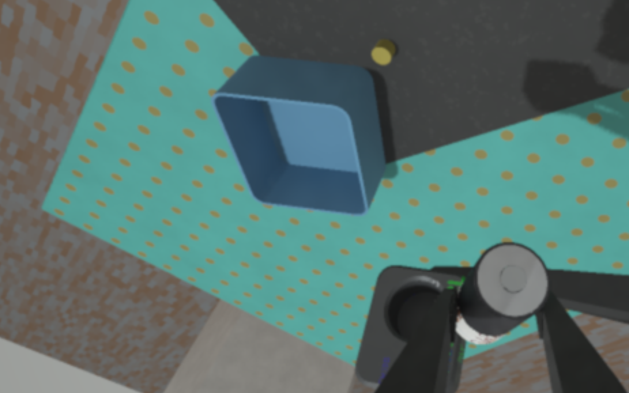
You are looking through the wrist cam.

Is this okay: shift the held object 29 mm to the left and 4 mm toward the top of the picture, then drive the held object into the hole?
No. Swing the held object's tail end 14.2° to the left, pivoting on its tip. Then make that move, and push it straight in.

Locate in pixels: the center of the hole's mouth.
[417, 308]

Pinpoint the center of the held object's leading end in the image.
[481, 311]

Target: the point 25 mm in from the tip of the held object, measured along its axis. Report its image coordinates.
[495, 297]

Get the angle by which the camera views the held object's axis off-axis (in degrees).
16.7°

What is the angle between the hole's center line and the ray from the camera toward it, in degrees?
15.1°

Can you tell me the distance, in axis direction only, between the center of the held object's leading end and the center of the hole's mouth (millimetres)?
14 mm

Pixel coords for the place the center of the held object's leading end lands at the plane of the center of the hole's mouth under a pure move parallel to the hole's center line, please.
[482, 318]

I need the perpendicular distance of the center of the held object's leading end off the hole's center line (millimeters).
29 mm
